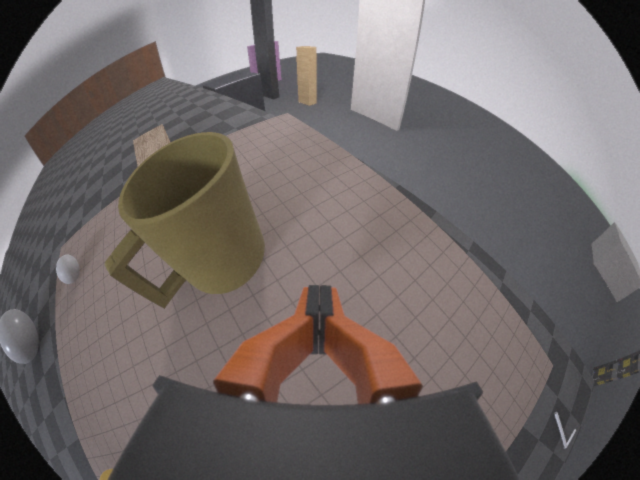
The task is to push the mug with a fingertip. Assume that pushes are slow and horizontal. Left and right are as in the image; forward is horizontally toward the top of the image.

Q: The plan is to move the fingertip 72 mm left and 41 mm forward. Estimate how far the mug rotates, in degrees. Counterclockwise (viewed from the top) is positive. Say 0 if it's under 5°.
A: 0
